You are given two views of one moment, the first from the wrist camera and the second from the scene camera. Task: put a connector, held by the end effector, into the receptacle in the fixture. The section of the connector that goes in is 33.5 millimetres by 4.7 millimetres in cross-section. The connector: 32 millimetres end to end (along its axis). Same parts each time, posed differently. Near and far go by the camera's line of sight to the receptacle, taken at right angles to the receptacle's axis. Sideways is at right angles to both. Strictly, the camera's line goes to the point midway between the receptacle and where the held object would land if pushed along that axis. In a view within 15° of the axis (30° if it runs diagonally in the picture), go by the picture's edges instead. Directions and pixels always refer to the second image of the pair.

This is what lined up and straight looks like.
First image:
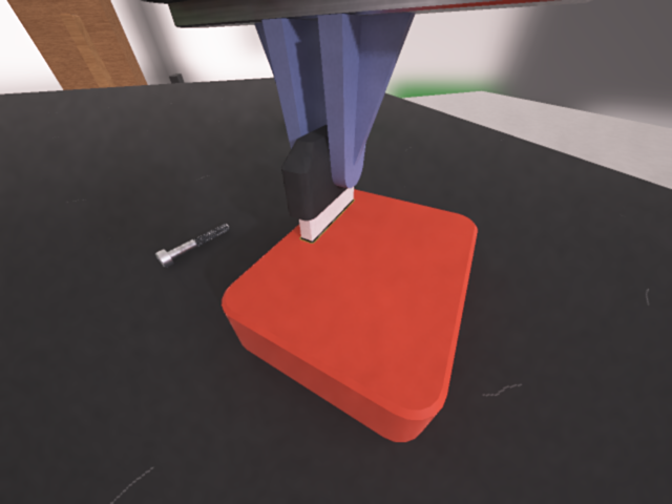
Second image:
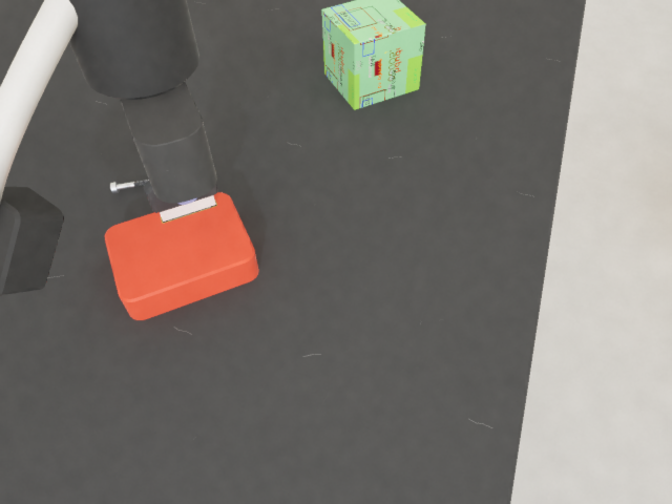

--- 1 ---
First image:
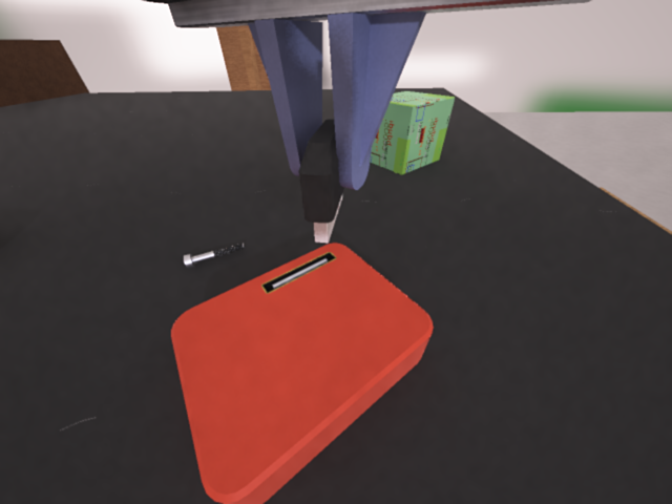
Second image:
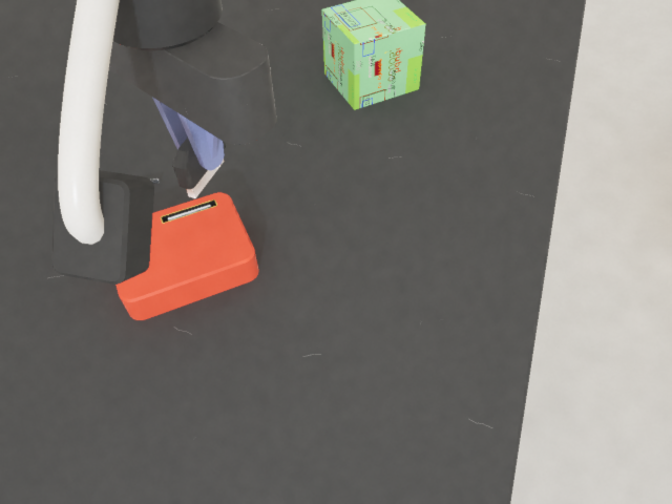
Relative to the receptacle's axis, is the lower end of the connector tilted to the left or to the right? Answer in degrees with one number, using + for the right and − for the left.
0

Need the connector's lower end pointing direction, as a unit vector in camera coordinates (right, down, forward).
[0.02, 0.62, 0.79]

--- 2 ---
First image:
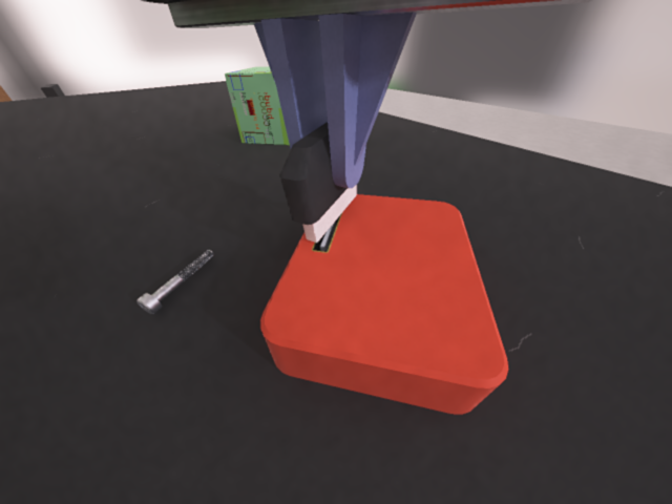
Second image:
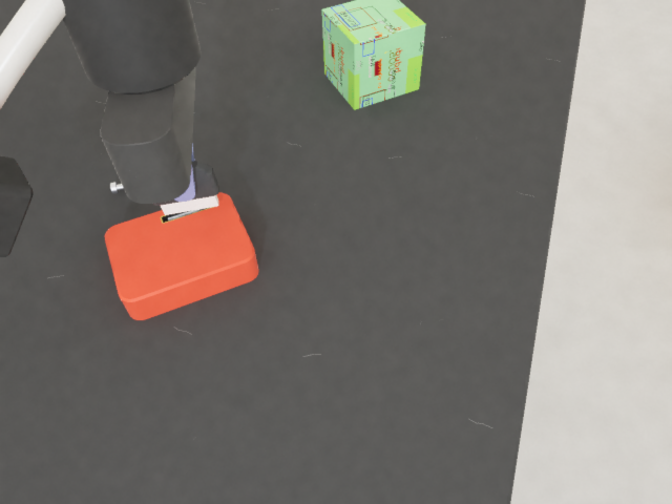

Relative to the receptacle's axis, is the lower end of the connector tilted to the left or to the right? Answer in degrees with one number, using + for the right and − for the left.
4

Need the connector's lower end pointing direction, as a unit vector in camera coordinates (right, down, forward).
[0.12, 0.66, 0.75]

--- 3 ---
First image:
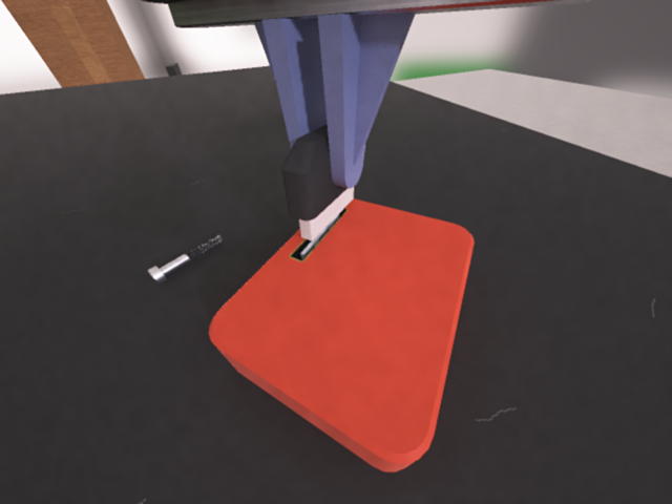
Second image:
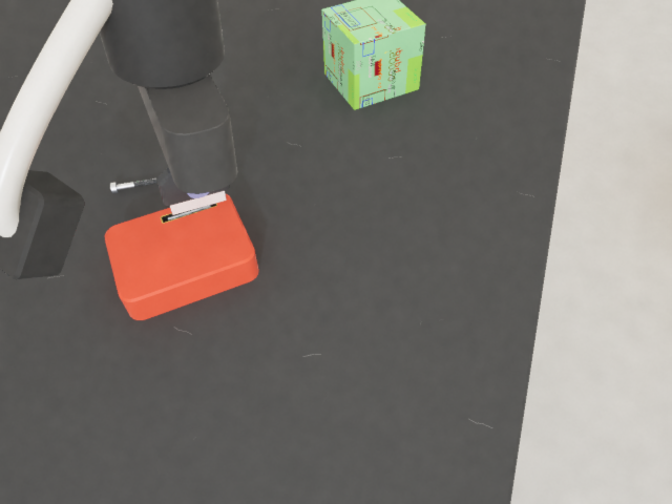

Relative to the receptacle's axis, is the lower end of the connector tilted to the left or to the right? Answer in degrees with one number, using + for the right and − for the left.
-3

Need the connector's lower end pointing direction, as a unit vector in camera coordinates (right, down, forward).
[-0.03, 0.64, 0.77]

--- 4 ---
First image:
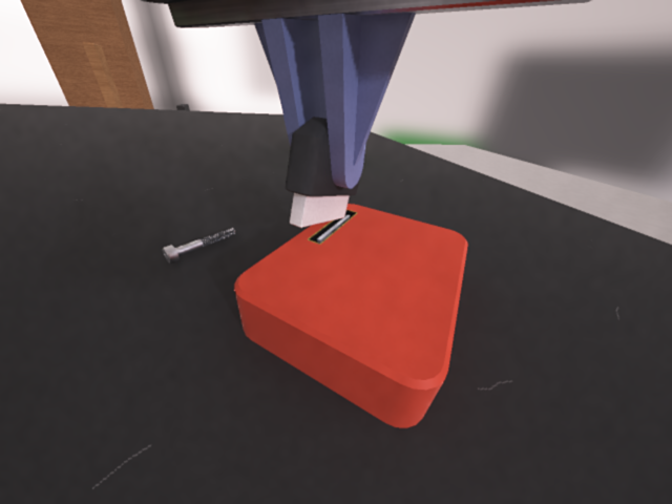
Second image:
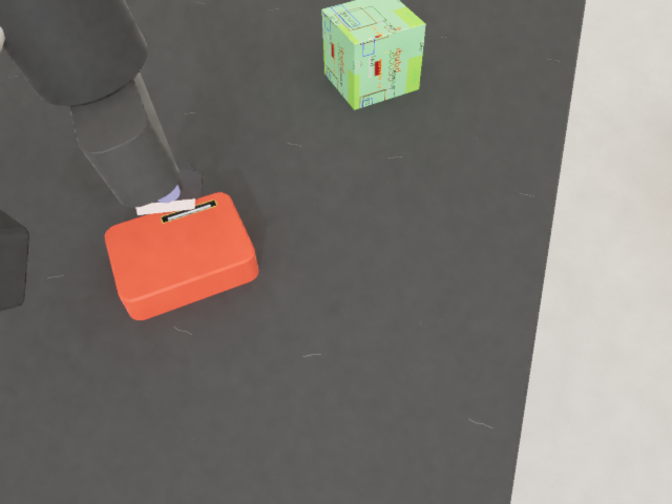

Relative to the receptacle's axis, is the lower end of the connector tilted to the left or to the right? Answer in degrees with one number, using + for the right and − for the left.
-16

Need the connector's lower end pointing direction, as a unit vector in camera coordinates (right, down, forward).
[-0.24, 0.69, 0.68]
